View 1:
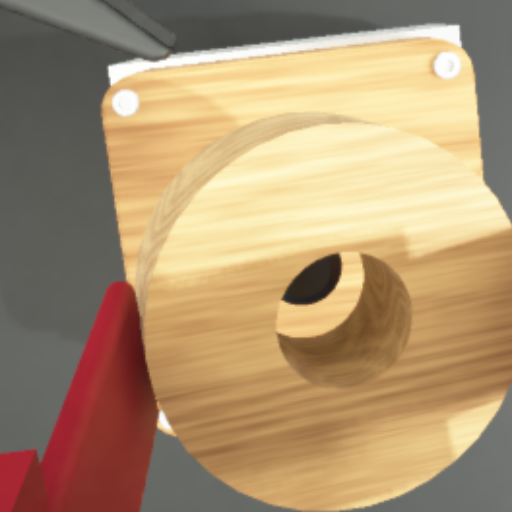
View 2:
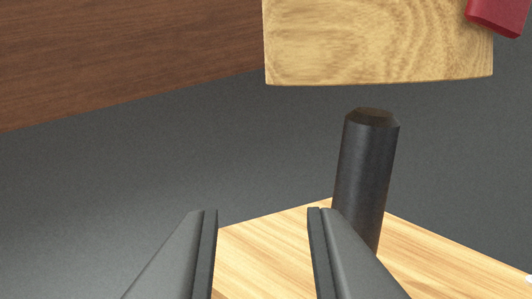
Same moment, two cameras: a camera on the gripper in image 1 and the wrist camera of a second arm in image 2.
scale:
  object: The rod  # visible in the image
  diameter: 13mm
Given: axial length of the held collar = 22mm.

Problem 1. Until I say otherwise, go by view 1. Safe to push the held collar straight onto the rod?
Not yet. Swing the held collar's tail end 13° left, pivoting on its leading end. Then slide it straight on.
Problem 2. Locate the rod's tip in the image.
x=301, y=270
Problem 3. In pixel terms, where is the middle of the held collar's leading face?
x=306, y=279
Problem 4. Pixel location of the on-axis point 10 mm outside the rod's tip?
x=302, y=288
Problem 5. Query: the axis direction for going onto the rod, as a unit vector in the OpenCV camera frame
[-0.02, -0.15, 0.99]
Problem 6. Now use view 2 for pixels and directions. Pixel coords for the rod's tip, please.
x=374, y=111
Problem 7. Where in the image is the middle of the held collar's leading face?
x=375, y=79
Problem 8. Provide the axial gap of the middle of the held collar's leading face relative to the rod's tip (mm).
8 mm
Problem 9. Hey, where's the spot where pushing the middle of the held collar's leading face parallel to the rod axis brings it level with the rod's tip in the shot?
x=370, y=111
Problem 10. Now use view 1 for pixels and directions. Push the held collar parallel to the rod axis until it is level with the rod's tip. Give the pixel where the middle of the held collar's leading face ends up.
x=305, y=265
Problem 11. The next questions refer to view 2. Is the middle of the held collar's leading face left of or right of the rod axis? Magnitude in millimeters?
Left, 1 mm
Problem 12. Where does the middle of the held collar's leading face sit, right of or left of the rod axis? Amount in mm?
Left, 1 mm
